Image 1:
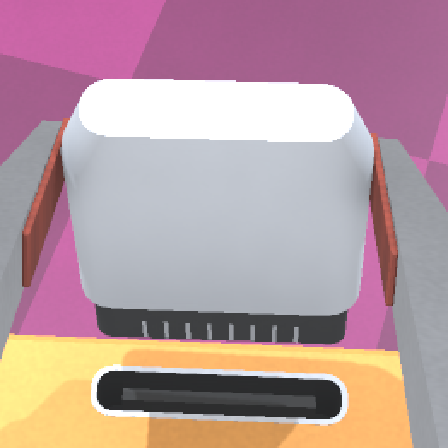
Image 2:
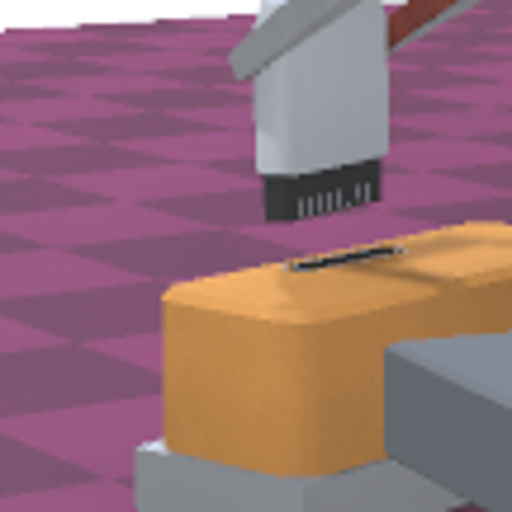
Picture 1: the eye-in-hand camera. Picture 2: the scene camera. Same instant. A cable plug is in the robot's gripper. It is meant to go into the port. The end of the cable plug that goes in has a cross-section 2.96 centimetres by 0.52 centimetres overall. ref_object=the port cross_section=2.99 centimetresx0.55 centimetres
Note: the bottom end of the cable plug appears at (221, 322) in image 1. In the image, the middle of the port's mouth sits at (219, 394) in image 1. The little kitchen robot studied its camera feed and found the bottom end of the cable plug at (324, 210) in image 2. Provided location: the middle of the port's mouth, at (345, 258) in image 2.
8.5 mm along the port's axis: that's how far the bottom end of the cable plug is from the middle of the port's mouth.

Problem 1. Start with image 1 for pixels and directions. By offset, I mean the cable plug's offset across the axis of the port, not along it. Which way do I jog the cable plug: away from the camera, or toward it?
toward
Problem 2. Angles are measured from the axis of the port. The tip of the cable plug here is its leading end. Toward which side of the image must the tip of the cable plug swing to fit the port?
Left
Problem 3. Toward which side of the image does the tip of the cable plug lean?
Right
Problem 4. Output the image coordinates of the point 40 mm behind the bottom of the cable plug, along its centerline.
(216, 112)
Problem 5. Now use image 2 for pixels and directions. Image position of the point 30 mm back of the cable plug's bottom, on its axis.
(321, 50)
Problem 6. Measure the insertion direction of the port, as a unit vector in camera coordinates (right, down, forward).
[-0.01, 0.96, 0.29]
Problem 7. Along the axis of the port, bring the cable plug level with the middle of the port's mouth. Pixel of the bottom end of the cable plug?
(324, 255)
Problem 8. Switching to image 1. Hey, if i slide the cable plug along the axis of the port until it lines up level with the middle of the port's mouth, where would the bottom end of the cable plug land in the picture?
(220, 358)
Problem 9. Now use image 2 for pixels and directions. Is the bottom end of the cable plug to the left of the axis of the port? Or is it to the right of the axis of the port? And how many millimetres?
left, 3.9 mm
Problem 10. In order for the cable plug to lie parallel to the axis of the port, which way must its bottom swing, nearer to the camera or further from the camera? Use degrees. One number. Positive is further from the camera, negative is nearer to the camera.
-2
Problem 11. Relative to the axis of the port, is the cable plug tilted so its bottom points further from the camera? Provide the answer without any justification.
yes
